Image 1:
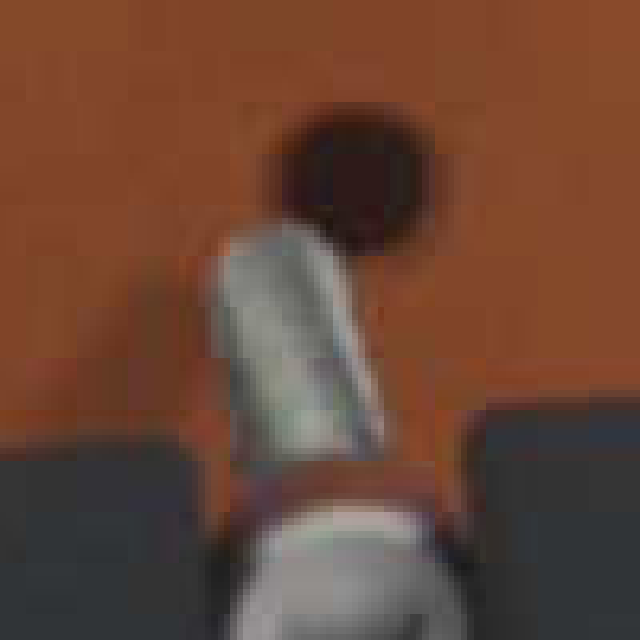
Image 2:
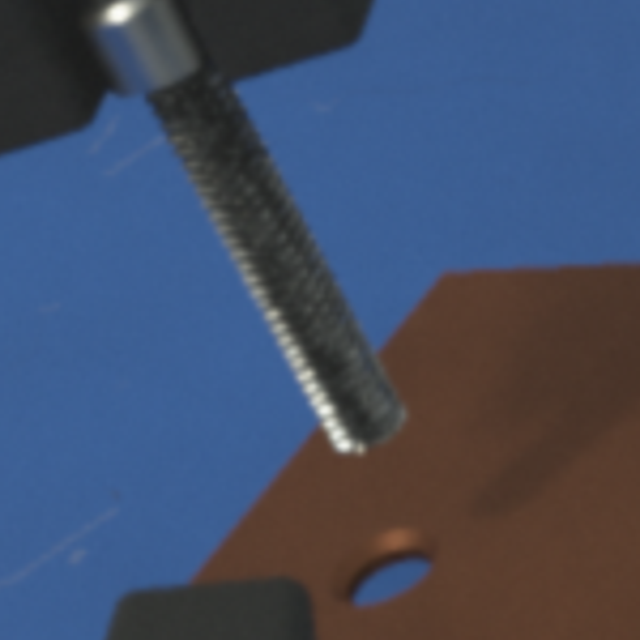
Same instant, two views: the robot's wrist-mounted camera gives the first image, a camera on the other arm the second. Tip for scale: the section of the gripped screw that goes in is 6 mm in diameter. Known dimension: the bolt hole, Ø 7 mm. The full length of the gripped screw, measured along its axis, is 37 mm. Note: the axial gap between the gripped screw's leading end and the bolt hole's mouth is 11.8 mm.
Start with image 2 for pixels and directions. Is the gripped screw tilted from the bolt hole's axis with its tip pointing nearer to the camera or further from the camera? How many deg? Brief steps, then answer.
If it were straight, the gripped screw would be seen about 62° from end-on
It's seen about 64° from end-on
Its tail end leans 64 - 62 = 2° further from the camera, so its tip points nearer to the camera
So: 2 degrees nearer

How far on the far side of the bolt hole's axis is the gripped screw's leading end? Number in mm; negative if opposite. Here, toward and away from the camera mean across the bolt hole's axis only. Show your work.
Image 2: tip at [371, 430], bolt hole at [383, 566]
Image 1: tip at [275, 284], bolt hole at [356, 194]
Let g be the gap along the axis, d the offset away from image 2's camera, and s the offset to the right in image 2
s ≈ 3.7 mm
In image 2 it looks 9.3 mm out along the axis: 0.85 g + 0.52 d - 0.01 s = 9.3
In image 1 it looks 3.4 mm out along the axis: 0.29 g + 0.89 d + 0.34 s = 3.4
Solving: g = 11.9 mm, d = -1.5 mm
So: -1.5

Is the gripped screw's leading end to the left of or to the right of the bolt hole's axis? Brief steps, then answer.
Tip at [371, 430], bolt hole at [383, 566]
Gap along the axis ≈ 11.8 mm
Pushed straight in, it lands at [431, 553]
Its miss has a component of 48.6 px to the right
Scale that way ≈ 13.04 px/mm
Offset = 48.6 / 13.04 = 3.7 mm
So: right

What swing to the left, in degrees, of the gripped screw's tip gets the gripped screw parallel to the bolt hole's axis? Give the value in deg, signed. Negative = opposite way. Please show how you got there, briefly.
Tip at [371, 430]
30 mm back along its center line: [179, 72]
If it were straight, that would be at [196, 70]
The difference has a component of 16.6 px to the left
At about 14.99 px/mm, that's 16.6 / 14.99 = 1.1 mm
Its tail end leans asin(1.1 / 30) = 2° that way, so its tip points to the right
So: +2
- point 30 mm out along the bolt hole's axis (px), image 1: [385, 417]
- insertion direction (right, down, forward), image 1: [-0.03, -0.41, 0.91]
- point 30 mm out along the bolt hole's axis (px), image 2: [217, 237]
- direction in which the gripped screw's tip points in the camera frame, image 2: [0.40, 0.73, 0.55]
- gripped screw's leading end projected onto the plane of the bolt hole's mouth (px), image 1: [271, 205]
